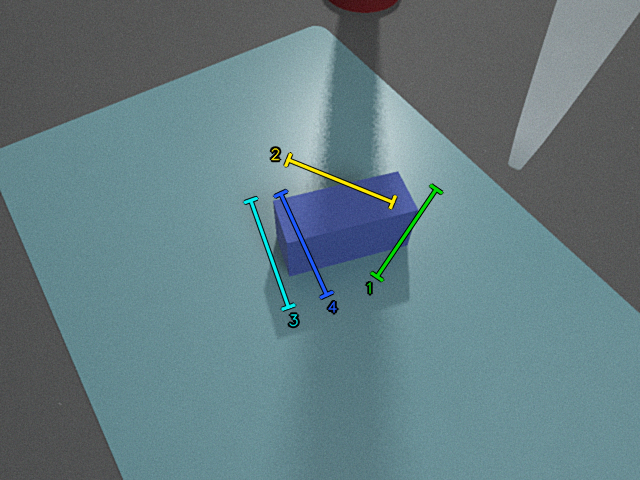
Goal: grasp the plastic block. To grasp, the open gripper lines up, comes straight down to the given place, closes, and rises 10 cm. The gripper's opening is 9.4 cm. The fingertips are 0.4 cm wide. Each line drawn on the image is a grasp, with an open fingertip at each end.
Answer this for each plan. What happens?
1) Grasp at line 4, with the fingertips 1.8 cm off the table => It's held firmly, and lifts cleanly.
